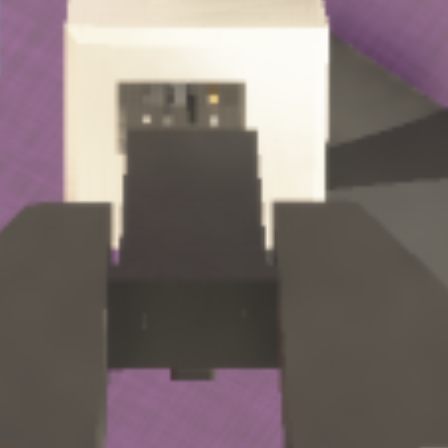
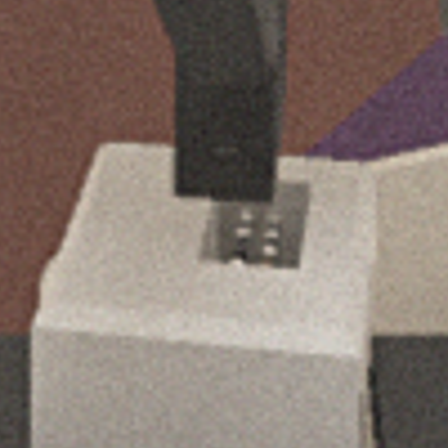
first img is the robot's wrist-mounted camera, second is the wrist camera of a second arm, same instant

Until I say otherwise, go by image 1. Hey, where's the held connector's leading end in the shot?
(191, 163)
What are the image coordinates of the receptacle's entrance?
(181, 117)
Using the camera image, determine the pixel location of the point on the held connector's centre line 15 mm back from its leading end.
(192, 264)
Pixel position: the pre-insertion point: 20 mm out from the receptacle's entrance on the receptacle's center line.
(186, 245)
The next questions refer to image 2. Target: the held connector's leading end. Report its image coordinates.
(230, 163)
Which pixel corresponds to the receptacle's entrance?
(257, 220)
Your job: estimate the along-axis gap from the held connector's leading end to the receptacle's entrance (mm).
5
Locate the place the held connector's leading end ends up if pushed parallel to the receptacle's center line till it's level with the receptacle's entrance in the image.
(229, 224)
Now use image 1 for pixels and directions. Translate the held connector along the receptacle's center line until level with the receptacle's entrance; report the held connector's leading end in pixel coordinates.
(190, 137)
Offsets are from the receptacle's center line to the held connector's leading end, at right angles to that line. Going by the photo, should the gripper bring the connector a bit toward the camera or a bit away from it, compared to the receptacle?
A bit toward the camera, 2 mm.
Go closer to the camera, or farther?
Closer.
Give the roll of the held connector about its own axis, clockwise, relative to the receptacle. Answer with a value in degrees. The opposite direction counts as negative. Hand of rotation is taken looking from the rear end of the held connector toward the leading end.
-1
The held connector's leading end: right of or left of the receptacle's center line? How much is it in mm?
1 mm right
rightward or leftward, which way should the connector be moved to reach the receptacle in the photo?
leftward
